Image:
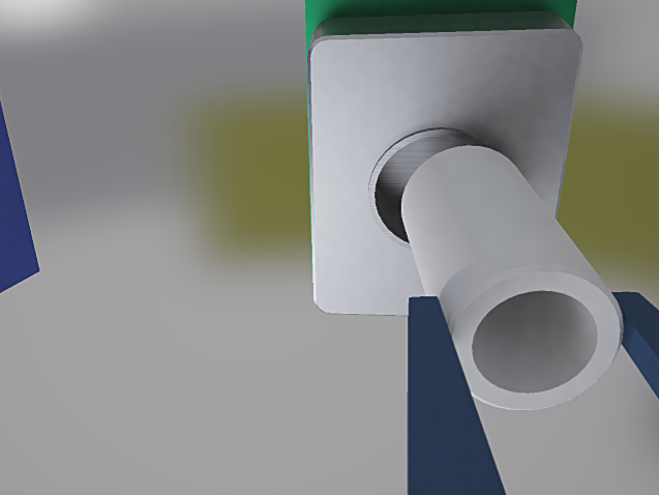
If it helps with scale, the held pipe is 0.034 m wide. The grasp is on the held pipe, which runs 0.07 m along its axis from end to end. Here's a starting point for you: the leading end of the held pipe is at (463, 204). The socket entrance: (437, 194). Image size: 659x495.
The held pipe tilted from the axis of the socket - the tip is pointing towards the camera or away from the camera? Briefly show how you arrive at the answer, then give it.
If it were straight, the held pipe would be seen about 27° from end-on
It's seen about 26° from end-on
Its back end leans 27 - 26 = 1° towards the camera, so its tip points away from the camera
Answer: Away
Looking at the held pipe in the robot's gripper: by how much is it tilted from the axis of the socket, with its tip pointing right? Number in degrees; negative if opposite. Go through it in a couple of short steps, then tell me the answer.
Tip at (463, 204)
50 mm back along its center line: (508, 293)
If it were straight, that would be at (485, 303)
The difference has a component of 24.4 px right
At about 4.78 px/mm, that's 24.4 / 4.78 = 5.1 mm
Its back end leans asin(5.1 / 50) = 6° that way, so its tip points left
Answer: -6
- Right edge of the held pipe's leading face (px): (525, 189)
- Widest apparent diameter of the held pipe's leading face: 127 px
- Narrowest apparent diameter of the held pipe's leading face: 110 px
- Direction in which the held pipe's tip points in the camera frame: [0.06, -0.45, 0.89]
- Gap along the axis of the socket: 6.8 mm
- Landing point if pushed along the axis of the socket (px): (460, 193)
